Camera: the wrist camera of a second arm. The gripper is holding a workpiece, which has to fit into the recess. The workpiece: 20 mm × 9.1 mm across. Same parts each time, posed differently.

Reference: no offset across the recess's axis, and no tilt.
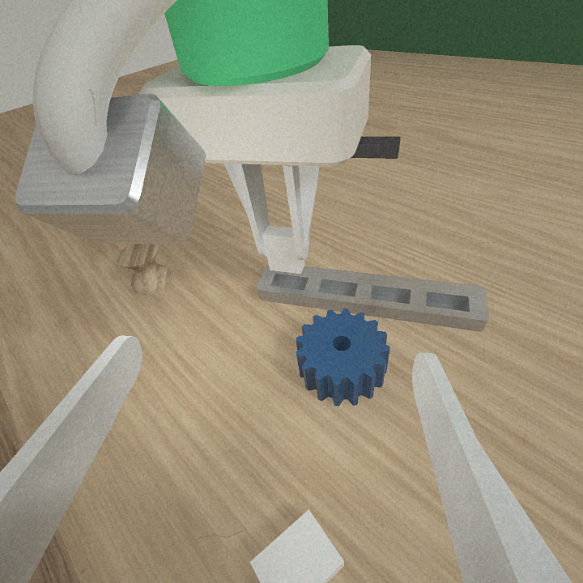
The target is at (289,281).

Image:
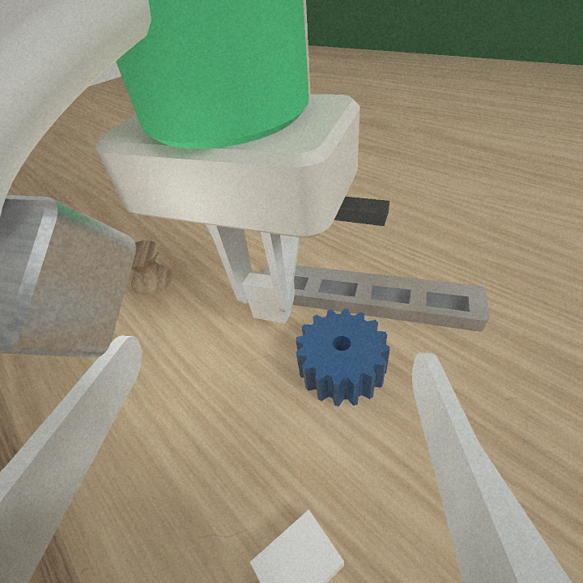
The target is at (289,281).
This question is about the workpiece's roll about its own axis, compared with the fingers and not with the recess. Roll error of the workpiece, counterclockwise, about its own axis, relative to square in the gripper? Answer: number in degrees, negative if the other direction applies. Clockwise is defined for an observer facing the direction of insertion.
0.0
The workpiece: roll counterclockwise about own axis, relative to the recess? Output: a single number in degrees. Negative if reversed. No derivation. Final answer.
-3.9
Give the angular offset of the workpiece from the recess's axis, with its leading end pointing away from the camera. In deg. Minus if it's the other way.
-1.3
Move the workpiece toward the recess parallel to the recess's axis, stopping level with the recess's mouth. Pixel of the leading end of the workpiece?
(273,319)
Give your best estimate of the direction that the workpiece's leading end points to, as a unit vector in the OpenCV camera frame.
[0.15, 0.71, 0.69]
